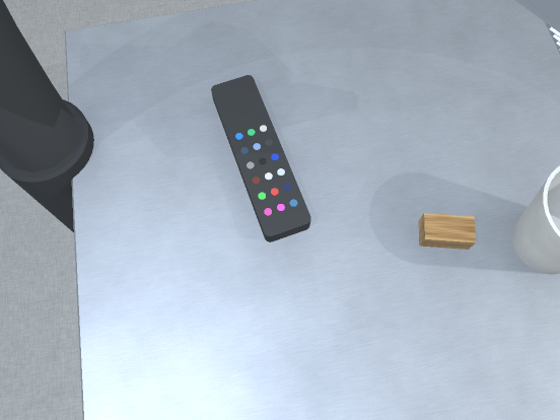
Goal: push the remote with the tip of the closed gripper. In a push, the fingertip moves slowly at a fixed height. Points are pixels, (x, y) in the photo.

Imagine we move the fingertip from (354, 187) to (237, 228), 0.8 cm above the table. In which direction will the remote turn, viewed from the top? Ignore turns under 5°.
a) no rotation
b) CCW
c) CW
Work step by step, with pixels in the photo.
In the photo, it goes mostly left.
The center of mass is at (258, 154).
The push's line passes below the center of mass.
Pushing left, below the center of mass, turns it clockwise.
Answer: c
